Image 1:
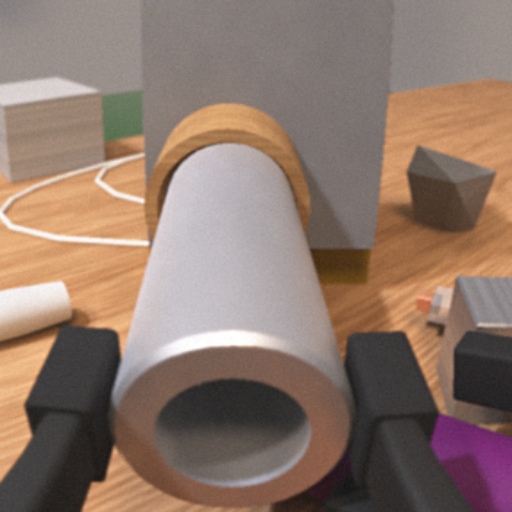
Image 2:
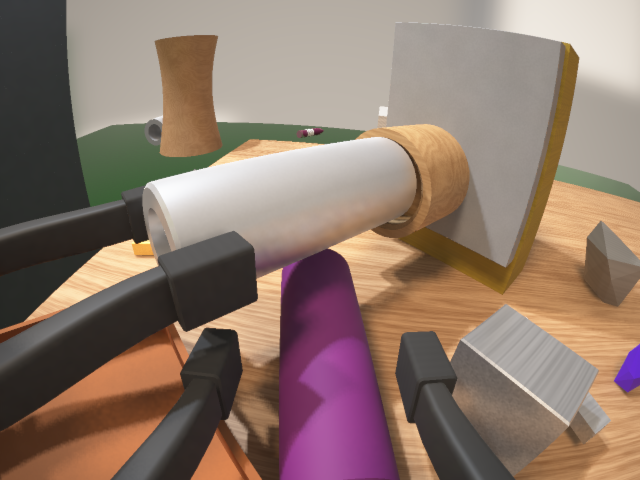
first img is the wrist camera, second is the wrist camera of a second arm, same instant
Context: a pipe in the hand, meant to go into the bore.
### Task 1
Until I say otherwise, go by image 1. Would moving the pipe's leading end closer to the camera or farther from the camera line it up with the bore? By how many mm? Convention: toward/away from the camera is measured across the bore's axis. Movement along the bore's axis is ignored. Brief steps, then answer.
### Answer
Image 1: tip at x=229, y=203, bore at x=227, y=210
Image 2: tip at x=381, y=178, bore at x=383, y=184
Let g be the gap along the axis, d the offset away from image 1's camera, and s the offset to the right in image 1
s ≈ 0.6 mm
In image 1 it looks -2.1 mm out along the axis: 0.38 g + 0.93 d = -2.1
In image 2 it looks 0.2 mm out along the axis: 0.66 g + 0.41 d - 0.63 s = 0.2
Solving: g = 3.1 mm, d = -3.5 mm
So: 3.5 mm farther
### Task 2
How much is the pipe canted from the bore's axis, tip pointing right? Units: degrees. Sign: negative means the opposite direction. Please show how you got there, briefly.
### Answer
Tip at x=229, y=203
50 mm back along its center line: x=230, y=290
If it were straight, that would be at x=225, y=291
The difference has a component of 4.7 px right
At about 4.83 px/mm, that's 4.7 / 4.83 = 1.0 mm
Its rear end leans asin(1.0 / 50) = 1° that way, so its tip points left
So: -1
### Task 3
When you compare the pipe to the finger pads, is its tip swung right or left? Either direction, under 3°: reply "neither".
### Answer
neither
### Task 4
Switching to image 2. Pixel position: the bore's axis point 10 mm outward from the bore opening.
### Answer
x=368, y=188
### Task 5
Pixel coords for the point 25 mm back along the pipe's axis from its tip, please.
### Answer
x=339, y=190
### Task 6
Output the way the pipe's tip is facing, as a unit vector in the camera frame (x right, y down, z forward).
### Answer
[0.74, -0.30, 0.60]
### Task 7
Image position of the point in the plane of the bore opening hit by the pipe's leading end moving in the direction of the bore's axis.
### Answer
x=385, y=177
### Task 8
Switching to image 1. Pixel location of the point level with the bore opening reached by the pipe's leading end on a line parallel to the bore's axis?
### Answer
x=229, y=199
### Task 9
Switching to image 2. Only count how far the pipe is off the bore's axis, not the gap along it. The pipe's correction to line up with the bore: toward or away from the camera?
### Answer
Away
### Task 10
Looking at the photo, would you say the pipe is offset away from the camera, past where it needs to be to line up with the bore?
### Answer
No
